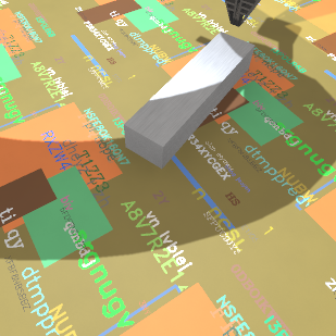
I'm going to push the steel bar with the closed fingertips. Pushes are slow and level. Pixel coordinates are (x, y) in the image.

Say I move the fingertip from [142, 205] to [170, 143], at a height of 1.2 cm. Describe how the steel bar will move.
It slides along with almost no turn.
